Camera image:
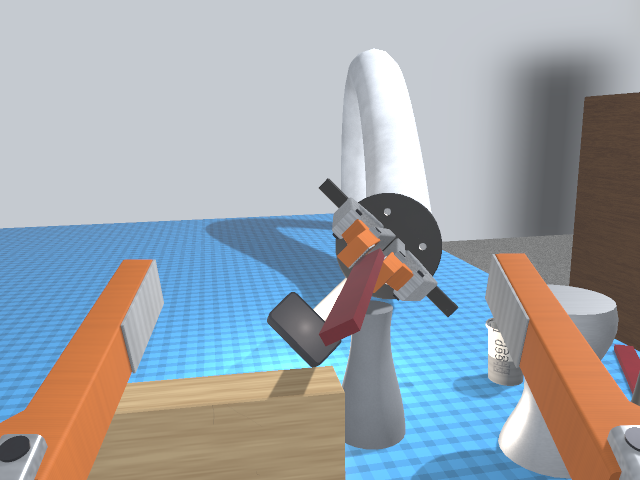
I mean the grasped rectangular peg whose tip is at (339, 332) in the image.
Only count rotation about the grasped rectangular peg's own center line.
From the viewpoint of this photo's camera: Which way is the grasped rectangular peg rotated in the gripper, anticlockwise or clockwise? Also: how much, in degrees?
clockwise, 18.2°

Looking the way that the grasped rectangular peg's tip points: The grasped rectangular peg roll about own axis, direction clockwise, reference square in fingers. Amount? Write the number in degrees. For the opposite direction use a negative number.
-18.2
